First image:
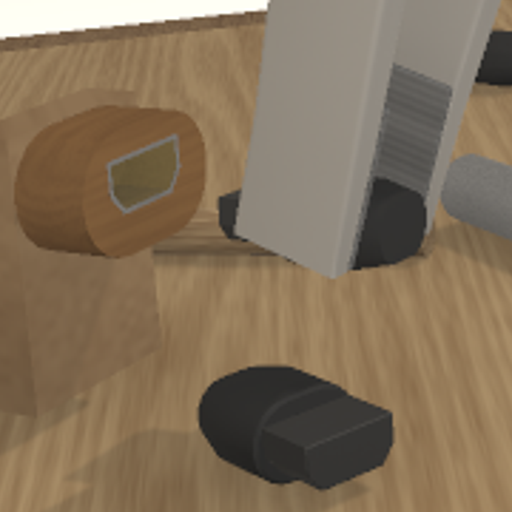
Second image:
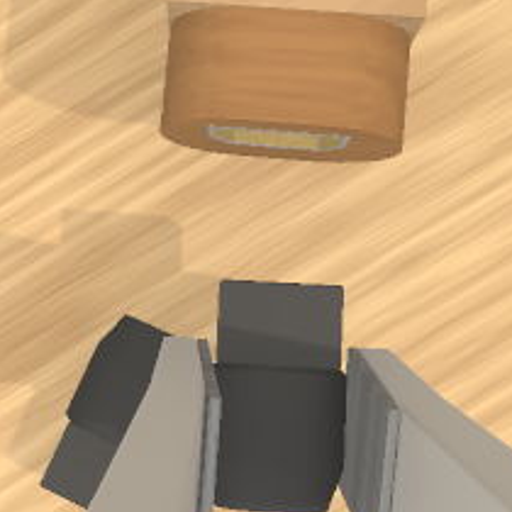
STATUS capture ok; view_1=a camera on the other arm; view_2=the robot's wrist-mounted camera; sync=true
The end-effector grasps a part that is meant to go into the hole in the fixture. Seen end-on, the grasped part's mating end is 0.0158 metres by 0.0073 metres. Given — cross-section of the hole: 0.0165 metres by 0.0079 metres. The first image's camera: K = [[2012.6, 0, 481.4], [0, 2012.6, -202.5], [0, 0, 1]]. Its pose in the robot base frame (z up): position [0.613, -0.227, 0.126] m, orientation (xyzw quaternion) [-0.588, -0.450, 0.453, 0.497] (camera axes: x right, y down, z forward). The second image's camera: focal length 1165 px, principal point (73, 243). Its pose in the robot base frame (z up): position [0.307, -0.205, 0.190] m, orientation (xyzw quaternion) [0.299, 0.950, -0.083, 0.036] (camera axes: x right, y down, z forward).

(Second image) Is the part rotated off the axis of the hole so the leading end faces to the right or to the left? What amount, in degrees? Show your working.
Leading end at (279, 284)
20 mm back along its center line: (272, 435)
If it were straight, that would be at (265, 434)
The difference has a component of 7.1 px to the right
At about 7.71 px/mm, that's 7.1 / 7.71 = 0.9 mm
Its back end leans asin(0.9 / 20) = 3° that way, so its leading end points to the left
=> Left, 3 degrees
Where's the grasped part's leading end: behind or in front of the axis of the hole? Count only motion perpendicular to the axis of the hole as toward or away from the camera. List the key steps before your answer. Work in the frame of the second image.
The second image: leading end at (279, 284), hole at (277, 139)
The first image: leading end at (245, 208), hole at (145, 175)
Let g be the gap along the axis, d the offset away from the second image's camera, and s the offset to the right in the second image
s ≈ 1.9 mm
In the second image it looks 19.2 mm out along the axis: 0.97 g + 0.23 d = 19.2
In the first image it looks 3.8 mm across the axis (down is positive): 0.93 d - 0.37 s = 3.8
Solving: g = 18.6 mm, d = 4.8 mm
=> Behind
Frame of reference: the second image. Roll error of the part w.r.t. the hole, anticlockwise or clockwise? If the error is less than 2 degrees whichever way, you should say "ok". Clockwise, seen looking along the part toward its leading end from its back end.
Clockwise
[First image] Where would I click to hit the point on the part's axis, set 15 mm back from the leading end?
(324, 218)
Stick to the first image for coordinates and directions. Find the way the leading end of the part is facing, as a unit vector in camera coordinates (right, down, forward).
[-0.89, -0.01, 0.46]
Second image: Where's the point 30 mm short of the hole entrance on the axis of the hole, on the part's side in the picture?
(256, 366)
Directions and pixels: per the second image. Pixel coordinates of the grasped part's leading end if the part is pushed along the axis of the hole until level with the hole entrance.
(290, 148)
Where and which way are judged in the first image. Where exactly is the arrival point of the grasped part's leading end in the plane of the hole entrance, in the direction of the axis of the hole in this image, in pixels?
(156, 200)
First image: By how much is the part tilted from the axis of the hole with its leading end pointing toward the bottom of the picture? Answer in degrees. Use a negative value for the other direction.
-1
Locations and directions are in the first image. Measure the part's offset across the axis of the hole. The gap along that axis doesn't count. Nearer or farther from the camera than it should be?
farther
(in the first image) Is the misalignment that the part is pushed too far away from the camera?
Yes
